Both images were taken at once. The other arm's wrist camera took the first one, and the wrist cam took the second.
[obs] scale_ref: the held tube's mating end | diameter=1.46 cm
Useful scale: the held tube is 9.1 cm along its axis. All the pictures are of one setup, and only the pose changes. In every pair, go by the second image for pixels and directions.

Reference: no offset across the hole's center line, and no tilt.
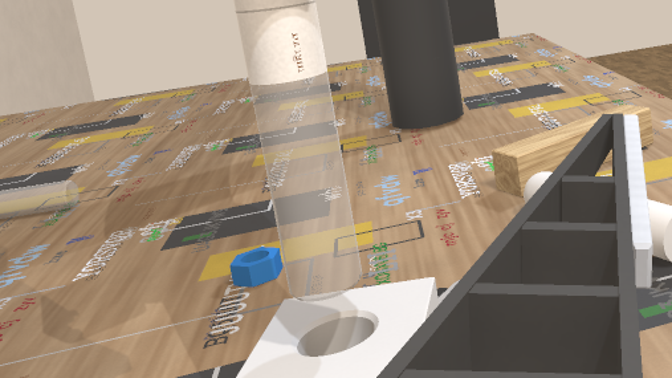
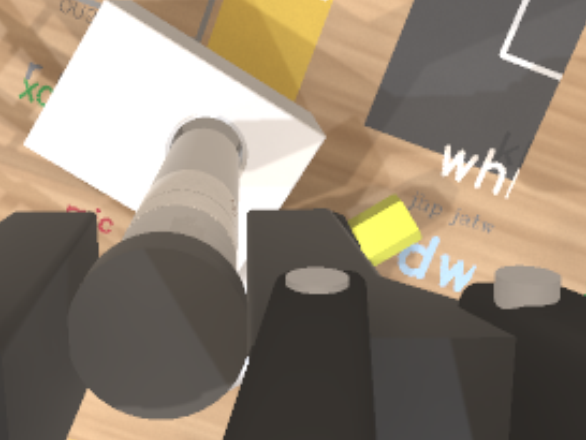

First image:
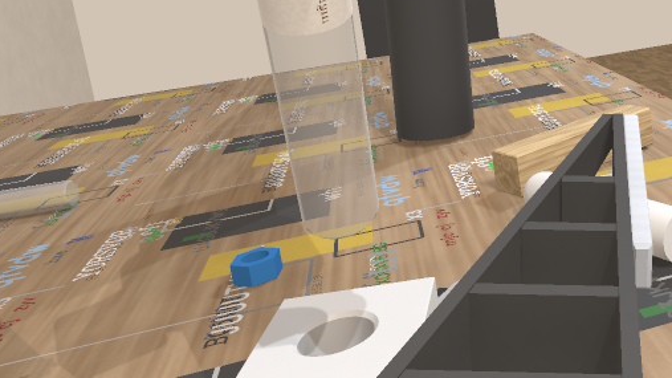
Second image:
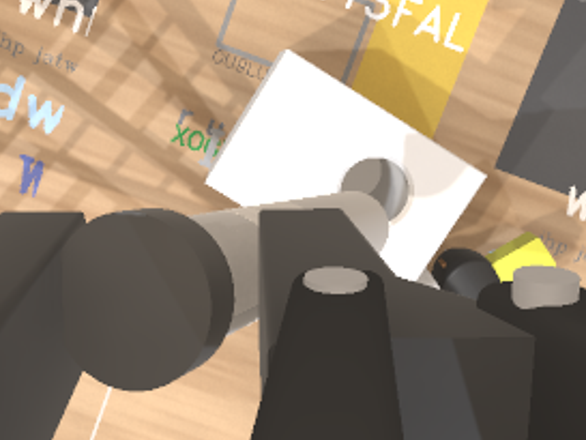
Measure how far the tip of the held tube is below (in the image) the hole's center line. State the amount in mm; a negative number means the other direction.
3.0
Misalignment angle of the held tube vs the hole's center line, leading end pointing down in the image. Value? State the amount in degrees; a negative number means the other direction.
6
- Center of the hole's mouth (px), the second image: (375, 192)
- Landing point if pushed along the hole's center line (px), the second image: (338, 204)

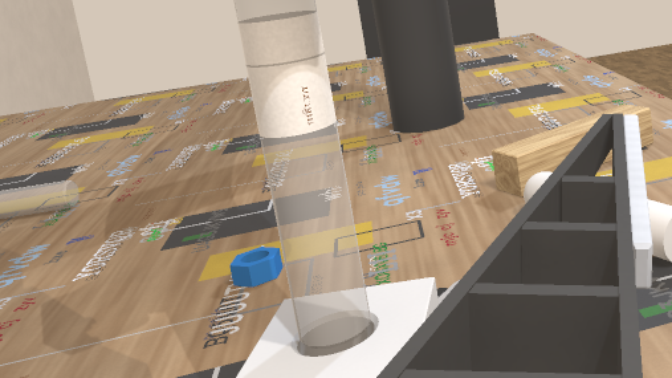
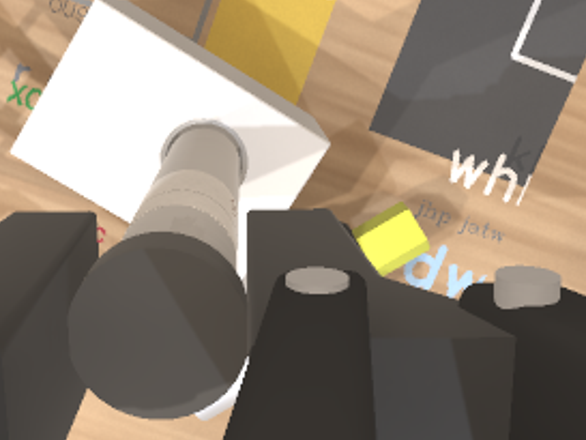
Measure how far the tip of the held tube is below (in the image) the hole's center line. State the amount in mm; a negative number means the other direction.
0.2
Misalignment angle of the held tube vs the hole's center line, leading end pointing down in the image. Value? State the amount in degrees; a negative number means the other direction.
0
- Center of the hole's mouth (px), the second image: (203, 162)
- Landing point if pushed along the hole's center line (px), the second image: (203, 163)
